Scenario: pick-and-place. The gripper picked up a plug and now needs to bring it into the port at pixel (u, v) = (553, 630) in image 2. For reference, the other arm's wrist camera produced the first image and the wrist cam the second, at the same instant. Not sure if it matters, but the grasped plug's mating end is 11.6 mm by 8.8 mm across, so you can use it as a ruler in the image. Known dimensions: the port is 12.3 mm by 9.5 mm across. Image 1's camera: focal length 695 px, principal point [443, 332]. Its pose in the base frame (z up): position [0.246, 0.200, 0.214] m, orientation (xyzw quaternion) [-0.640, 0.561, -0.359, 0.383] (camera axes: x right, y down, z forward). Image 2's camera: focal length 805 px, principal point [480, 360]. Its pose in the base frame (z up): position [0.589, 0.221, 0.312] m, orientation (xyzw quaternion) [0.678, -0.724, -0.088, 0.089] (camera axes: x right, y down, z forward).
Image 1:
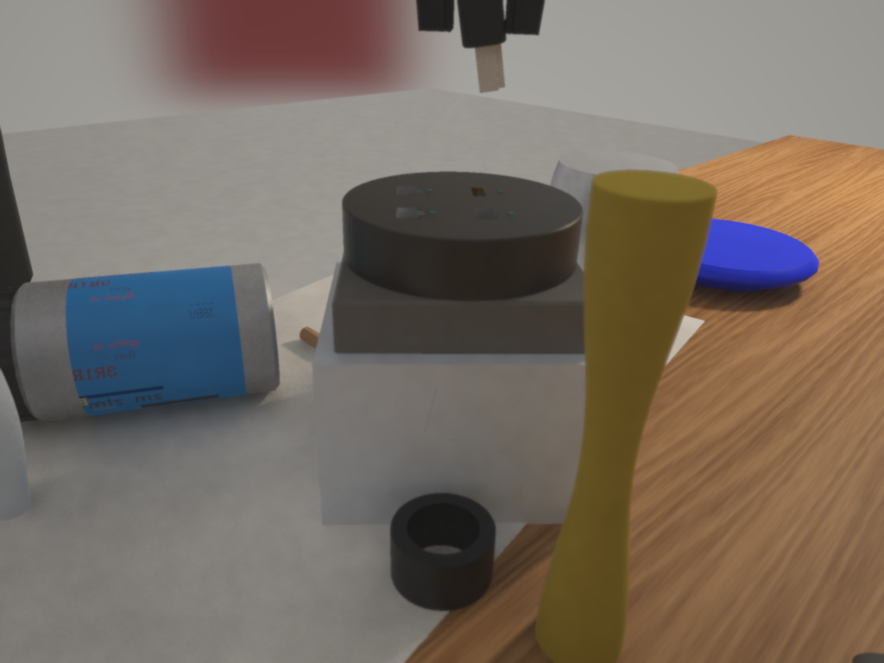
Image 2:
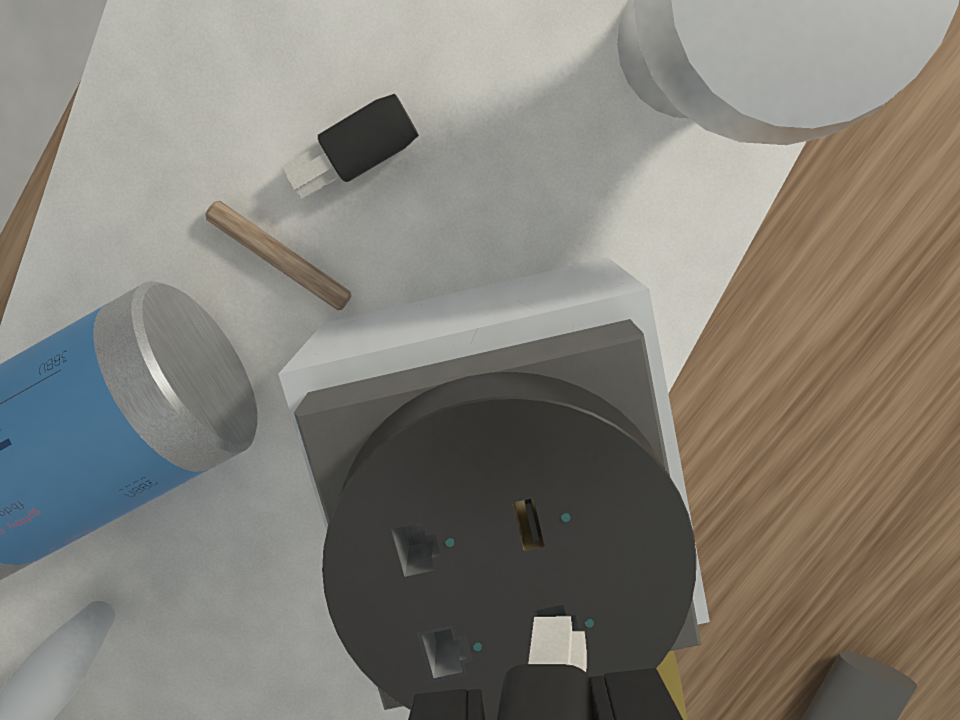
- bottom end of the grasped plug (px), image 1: [489, 87]
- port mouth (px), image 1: [486, 213]
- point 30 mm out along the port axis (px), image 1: [491, 124]
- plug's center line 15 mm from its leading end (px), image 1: [484, 42]
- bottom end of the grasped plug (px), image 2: [555, 641]
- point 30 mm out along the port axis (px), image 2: [568, 716]
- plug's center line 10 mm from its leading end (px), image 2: [552, 681]
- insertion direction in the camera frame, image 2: [-0.01, -0.25, 0.97]
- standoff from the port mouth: 38.3 mm
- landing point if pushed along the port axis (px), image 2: [539, 544]
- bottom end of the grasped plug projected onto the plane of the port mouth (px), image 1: [483, 195]
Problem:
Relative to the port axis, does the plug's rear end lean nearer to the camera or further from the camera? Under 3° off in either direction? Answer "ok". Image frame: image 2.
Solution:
further
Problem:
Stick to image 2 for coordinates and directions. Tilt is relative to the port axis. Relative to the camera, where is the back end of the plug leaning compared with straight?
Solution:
Away from the camera
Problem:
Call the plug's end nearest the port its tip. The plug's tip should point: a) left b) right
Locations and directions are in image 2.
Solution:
a
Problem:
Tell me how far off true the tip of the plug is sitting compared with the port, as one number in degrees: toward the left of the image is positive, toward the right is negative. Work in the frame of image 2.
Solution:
-10°
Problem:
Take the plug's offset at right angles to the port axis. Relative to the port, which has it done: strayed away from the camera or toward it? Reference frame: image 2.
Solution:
toward
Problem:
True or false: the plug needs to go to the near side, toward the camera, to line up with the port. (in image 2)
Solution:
False
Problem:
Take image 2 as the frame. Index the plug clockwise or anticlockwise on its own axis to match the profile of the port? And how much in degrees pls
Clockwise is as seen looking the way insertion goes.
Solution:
6° anticlockwise
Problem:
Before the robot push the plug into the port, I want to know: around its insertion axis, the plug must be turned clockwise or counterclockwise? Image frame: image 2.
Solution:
Counterclockwise
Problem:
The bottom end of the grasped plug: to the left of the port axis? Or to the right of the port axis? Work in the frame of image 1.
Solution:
left
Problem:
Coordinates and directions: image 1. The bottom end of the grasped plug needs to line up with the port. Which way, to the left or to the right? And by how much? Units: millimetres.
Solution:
1.4 mm right
